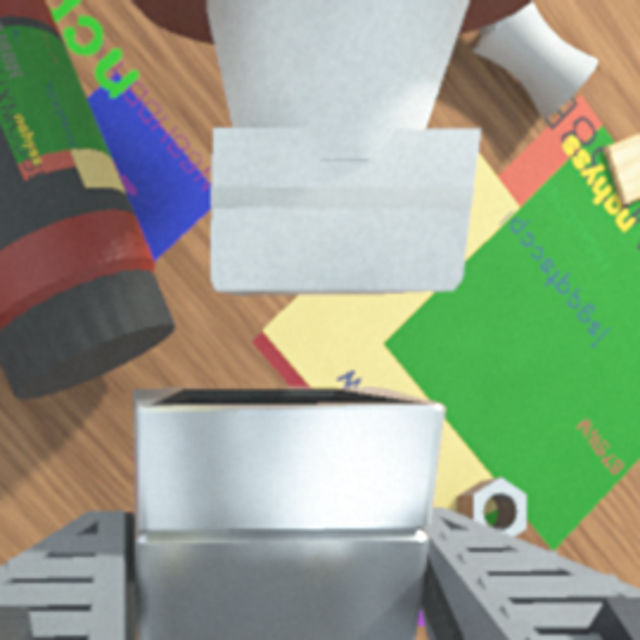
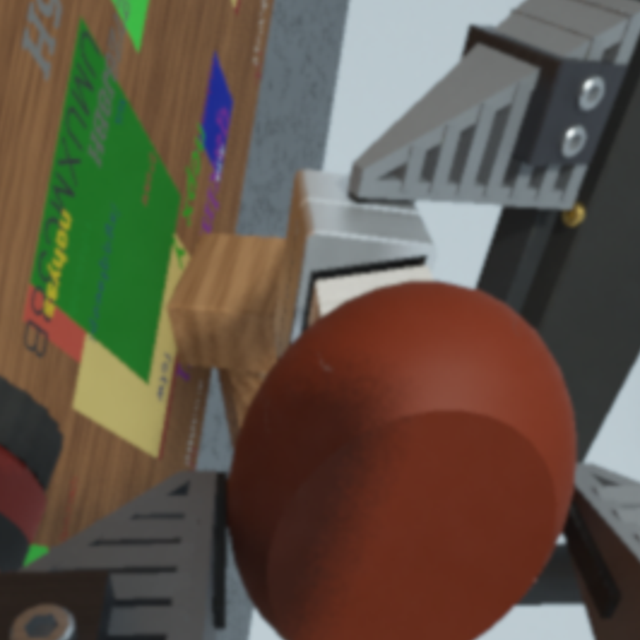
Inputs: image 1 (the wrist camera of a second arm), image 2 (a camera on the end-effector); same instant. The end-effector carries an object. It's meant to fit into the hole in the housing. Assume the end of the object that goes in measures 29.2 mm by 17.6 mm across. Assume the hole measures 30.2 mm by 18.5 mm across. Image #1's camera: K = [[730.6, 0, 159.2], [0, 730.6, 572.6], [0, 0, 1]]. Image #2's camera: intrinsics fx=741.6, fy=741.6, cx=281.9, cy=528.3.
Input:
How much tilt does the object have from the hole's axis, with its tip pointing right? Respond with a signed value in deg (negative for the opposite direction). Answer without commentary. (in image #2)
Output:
0
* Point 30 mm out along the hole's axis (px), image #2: [375, 422]
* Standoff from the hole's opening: 12.4 mm
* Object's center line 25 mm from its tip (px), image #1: [332, 61]
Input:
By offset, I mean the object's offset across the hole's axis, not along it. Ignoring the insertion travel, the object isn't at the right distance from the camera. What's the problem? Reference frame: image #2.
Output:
It's too close to the camera.
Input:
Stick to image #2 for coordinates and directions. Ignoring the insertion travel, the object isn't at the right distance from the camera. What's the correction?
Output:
Move it farther from the camera.
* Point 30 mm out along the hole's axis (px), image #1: [286, 129]
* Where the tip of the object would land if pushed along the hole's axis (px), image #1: [311, 393]
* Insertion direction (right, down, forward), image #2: [-0.05, -0.69, 0.72]
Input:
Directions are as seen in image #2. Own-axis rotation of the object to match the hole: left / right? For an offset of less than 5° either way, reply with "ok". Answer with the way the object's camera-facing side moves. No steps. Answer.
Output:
ok
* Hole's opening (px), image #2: [353, 331]
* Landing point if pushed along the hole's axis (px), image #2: [347, 304]
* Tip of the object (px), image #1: [317, 293]
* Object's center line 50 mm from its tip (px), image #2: [400, 536]
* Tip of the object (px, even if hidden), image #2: [355, 337]
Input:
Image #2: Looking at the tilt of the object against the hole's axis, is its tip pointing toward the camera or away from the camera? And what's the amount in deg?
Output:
0°
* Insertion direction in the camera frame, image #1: [0.00, 0.94, 0.33]
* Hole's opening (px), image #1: [273, 395]
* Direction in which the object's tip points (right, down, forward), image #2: [-0.04, -0.69, 0.73]
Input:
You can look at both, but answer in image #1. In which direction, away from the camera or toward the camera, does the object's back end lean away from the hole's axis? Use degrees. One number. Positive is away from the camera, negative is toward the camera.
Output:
0
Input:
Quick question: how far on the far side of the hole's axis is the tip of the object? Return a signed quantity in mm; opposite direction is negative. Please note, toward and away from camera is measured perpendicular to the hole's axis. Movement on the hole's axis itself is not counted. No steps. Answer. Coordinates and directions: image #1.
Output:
3.4
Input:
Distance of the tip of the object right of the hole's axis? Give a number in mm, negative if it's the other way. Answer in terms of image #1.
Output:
4.8
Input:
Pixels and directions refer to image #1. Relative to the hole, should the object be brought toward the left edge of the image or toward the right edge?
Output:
It should be brought toward the left edge.
